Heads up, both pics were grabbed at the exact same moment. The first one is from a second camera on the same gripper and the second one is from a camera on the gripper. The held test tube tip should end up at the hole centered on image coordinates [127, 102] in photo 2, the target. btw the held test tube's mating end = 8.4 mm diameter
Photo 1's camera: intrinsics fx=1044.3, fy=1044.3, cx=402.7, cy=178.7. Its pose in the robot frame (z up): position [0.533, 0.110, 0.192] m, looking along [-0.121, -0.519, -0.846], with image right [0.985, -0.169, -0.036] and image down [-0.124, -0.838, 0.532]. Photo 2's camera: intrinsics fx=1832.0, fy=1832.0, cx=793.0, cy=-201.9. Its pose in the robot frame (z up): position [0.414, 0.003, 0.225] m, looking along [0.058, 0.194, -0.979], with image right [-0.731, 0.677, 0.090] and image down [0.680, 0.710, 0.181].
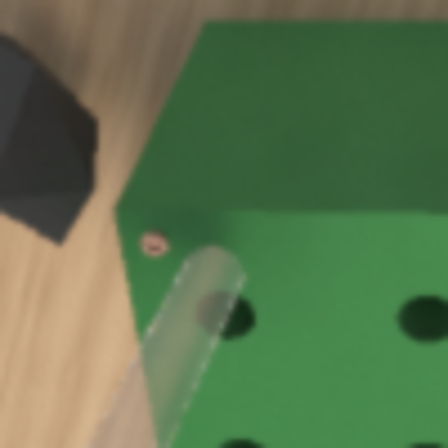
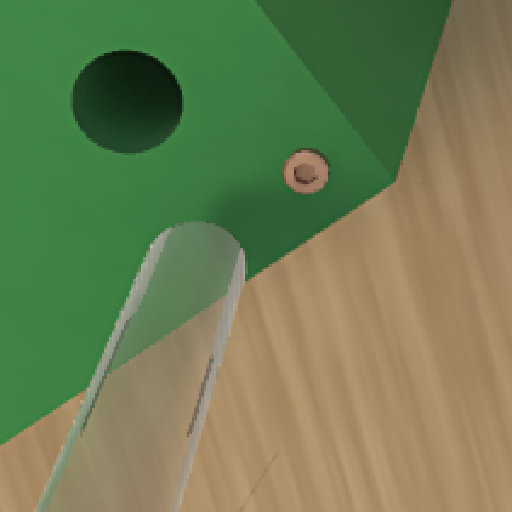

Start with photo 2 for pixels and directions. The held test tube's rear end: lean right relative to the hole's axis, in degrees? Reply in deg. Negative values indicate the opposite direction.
5.3

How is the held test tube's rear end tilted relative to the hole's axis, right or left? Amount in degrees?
Right, 5.3°

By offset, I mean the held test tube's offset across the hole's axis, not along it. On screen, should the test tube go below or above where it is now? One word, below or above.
above

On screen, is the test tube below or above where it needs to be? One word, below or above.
below

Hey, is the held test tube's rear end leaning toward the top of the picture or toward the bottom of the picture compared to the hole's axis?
Up
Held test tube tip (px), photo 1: (216, 268)
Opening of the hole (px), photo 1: (225, 315)
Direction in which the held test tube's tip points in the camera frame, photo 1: [0.14, -0.52, 0.84]
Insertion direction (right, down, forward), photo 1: [0.04, -0.53, 0.85]
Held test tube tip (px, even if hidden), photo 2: (196, 264)
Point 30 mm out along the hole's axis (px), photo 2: (15, 246)
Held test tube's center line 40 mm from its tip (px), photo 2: (111, 502)
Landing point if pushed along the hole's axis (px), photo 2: (213, 232)
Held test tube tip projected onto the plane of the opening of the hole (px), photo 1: (224, 241)

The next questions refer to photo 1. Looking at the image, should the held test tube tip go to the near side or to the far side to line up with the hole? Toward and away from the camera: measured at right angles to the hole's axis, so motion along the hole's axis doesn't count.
Far side

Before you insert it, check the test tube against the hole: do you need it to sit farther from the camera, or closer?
Farther

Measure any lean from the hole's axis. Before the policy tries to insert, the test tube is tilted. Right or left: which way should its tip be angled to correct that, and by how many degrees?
Left, 5.8 degrees

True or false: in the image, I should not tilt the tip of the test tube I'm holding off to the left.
False
